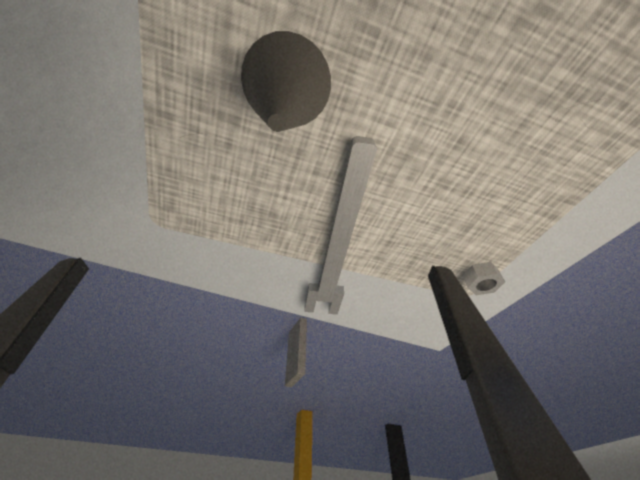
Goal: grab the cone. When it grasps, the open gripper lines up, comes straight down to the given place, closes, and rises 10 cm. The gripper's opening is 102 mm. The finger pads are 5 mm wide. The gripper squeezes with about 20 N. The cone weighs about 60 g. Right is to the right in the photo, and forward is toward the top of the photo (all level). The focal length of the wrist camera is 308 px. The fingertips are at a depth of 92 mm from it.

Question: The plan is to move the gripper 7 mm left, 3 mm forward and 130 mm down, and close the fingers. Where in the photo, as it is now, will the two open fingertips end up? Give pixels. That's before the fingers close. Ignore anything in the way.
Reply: [191, 95] and [362, 101]

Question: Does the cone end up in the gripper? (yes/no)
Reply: yes

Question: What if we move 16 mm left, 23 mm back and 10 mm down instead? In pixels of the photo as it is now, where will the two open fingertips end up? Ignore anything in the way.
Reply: [90, 284] and [365, 290]

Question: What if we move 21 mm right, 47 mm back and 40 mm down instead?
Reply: [223, 266] and [428, 271]
